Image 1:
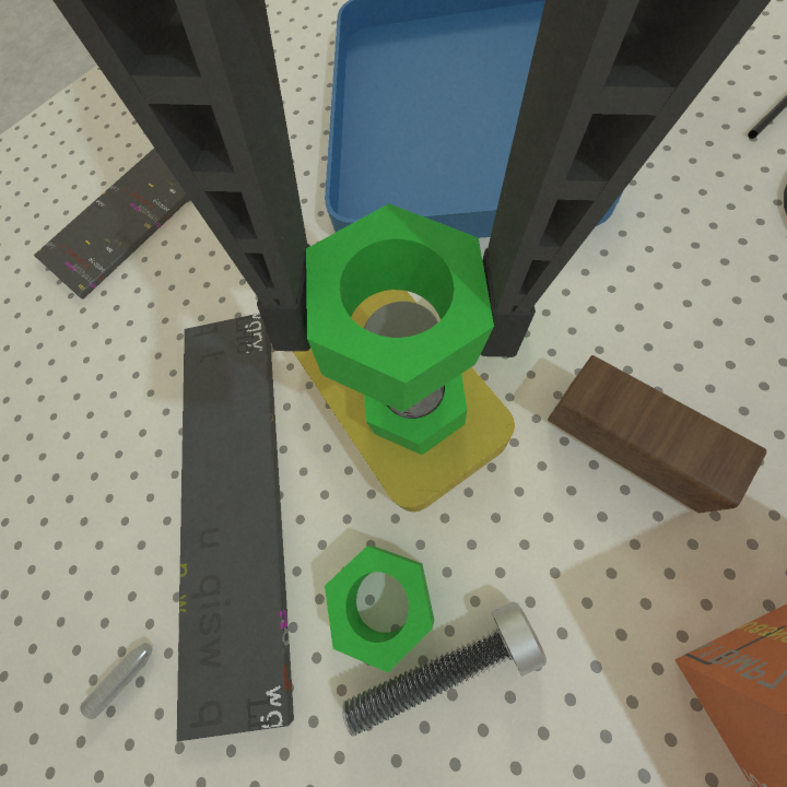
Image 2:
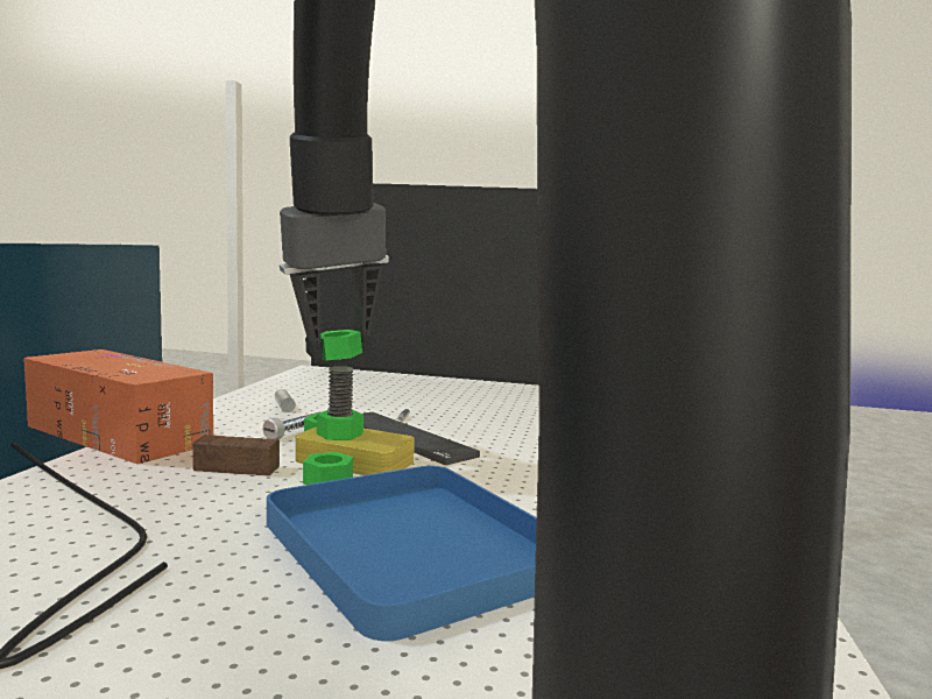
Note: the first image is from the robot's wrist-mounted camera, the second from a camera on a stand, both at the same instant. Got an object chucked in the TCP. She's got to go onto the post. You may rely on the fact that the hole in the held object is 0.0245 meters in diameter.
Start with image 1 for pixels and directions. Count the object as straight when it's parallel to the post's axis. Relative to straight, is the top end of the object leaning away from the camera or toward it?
It leans 2 degrees toward the camera.
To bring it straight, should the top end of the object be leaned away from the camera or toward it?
Lean it 2 degrees away from the camera.
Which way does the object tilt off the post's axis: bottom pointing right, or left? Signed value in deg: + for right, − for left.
-7
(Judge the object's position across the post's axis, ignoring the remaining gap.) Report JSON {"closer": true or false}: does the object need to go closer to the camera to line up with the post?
{"closer": false}
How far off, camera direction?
5 mm too close to the camera.
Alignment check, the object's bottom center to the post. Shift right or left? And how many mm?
1 mm right
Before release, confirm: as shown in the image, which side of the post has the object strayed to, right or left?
Left
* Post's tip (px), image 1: (400, 334)
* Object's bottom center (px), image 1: (395, 330)
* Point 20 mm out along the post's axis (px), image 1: (391, 296)
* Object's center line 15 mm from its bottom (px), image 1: (396, 299)
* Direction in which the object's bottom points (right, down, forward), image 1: [0.00, 0.33, 0.94]
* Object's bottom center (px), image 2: (339, 355)
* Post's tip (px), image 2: (341, 368)
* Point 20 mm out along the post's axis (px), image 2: (341, 347)
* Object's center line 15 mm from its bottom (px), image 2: (337, 339)
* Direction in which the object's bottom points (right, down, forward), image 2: [0.07, 0.97, 0.23]
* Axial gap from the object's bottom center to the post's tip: 12 mm
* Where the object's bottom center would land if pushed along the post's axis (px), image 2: (339, 367)
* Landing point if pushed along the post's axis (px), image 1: (400, 350)
